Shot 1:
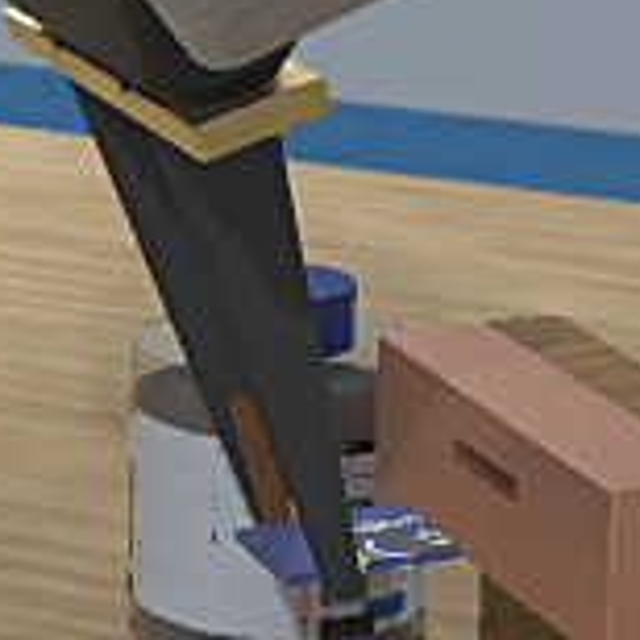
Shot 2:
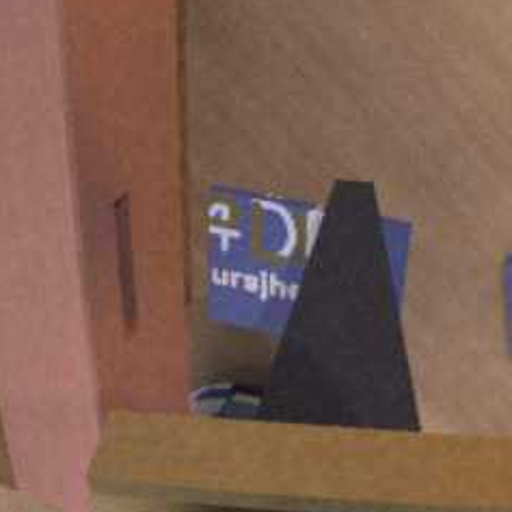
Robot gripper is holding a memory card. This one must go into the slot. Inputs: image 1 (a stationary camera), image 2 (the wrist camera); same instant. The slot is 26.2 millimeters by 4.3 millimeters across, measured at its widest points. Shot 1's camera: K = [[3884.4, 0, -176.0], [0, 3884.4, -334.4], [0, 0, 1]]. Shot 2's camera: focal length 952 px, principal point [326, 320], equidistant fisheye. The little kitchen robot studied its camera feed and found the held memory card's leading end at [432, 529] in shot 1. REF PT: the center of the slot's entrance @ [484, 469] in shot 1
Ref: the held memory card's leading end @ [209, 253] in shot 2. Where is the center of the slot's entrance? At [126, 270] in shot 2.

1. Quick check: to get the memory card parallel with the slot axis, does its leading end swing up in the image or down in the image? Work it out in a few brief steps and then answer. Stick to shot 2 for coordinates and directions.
Leading end at [209, 253]
30 mm back along its center line: [390, 291]
If it were straight, that would be at [386, 296]
The difference has a component of 6.2 px up in the image
At about 6.56 px/mm, that's 6.2 / 6.56 = 0.9 mm
Its tail end leans asin(0.9 / 30) = 2° that way, so its leading end points down in the image
Answer: up

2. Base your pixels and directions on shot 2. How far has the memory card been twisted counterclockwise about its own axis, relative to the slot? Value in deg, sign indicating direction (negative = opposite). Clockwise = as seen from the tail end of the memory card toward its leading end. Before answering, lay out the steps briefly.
Across its leading end, its midline runs from [209, 187] to [210, 315]
Matched to the slot, that would run from [209, 187] to [210, 315]
So it's rolled about 0°
Answer: 0

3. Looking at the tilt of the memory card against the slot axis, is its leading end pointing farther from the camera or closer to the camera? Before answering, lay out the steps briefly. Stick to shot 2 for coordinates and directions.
Leading end at [209, 253]
30 mm back along its center line: [390, 291]
If it were straight, that would be at [386, 296]
The difference has a component of 3.1 px farther from the camera
At about 1.45 px/mm, that's 3.1 / 1.45 = 2.1 mm
Its tail end leans asin(2.1 / 30) = 4° that way, so its leading end points closer to the camera
Answer: closer

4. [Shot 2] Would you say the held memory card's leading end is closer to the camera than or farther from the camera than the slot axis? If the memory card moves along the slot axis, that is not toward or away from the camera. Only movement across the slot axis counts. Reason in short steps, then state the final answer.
Shot 2: leading end at [209, 253], slot at [126, 270]
Shot 1: leading end at [432, 529], slot at [484, 469]
Let g be the gap along the axis, d the offset away from shot 2's camera, and s the offset downward in shot 2
s ≈ -5.7 mm
In shot 2 it looks 12.3 mm out along the axis: 0.88 g + 0.47 d + 0.01 s = 12.3
In shot 1 it looks 9.2 mm across the axis (down is positive): 0.59 d - 0.81 s = 9.2
Solving: g = 9.9 mm, d = 7.8 mm
Answer: farther
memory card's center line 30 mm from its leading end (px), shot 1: [269, 556]
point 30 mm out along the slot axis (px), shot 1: [324, 484]
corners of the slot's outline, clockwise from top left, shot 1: [453, 435], [517, 481], [517, 505], [452, 459]
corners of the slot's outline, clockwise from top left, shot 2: [113, 201], [128, 190], [138, 331], [125, 345]
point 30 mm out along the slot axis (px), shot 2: [302, 315]
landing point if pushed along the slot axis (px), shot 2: [156, 241]
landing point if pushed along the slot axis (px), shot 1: [484, 524]
